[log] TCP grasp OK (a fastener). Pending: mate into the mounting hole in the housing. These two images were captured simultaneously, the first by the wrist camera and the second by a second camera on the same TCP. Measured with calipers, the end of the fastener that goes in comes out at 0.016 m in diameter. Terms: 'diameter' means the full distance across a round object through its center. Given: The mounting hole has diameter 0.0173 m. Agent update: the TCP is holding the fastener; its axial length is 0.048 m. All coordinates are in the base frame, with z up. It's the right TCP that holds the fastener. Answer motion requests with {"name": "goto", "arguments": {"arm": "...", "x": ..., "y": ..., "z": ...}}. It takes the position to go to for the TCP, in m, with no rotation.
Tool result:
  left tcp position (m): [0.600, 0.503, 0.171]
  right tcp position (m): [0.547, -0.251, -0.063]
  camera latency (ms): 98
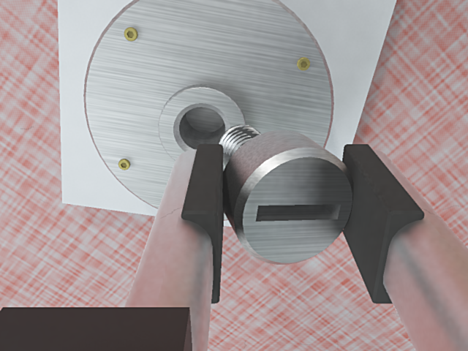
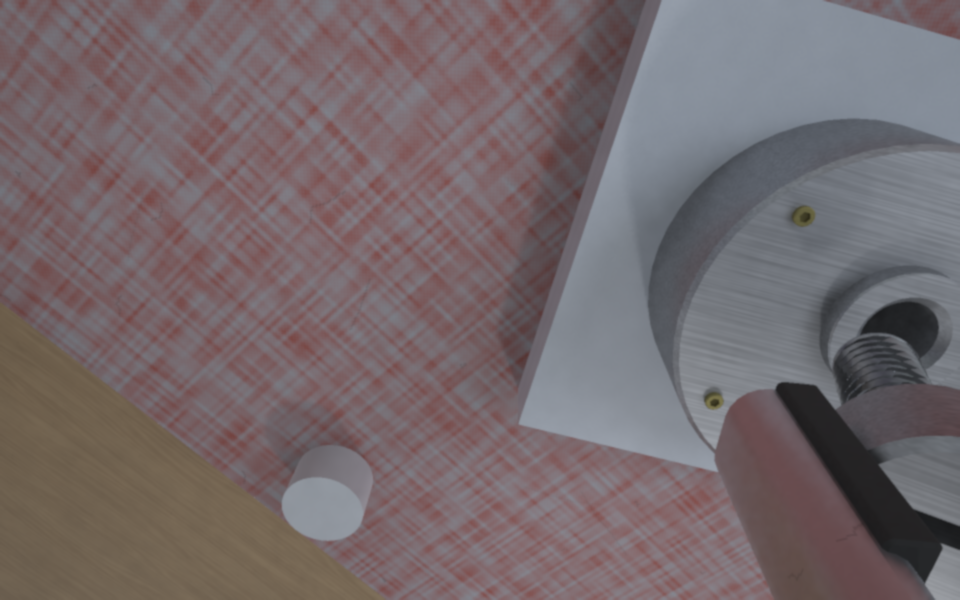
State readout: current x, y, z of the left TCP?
[0.600, 0.503, 0.171]
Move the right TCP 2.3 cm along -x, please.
{"name": "goto", "arguments": {"arm": "right", "x": 0.524, "y": -0.251, "z": -0.063}}
